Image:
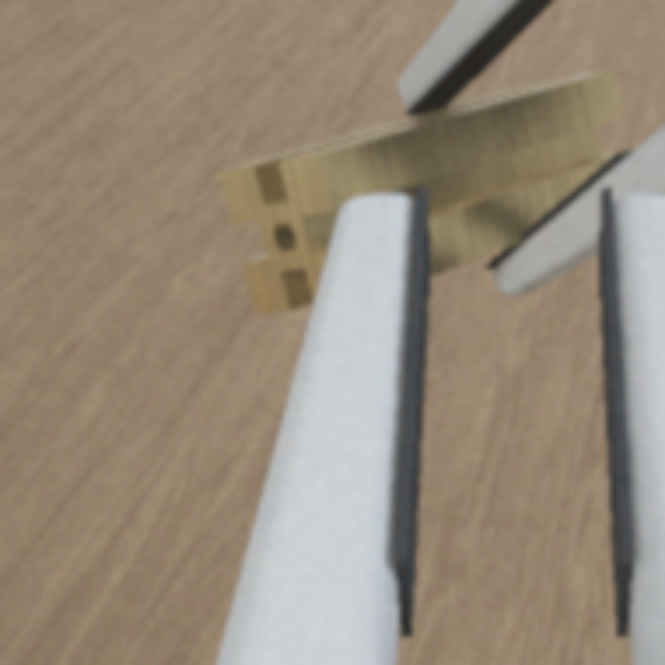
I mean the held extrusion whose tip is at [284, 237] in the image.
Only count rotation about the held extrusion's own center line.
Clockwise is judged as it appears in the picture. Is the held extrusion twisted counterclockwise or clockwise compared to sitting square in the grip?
Clockwise
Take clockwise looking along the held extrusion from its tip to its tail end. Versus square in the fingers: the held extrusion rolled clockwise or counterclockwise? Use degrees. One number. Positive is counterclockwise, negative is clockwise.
-26.3
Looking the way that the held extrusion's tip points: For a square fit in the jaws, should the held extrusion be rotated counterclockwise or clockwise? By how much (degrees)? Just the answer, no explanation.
Clockwise, 26.3 deg
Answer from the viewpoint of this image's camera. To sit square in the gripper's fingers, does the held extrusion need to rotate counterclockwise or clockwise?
Counterclockwise
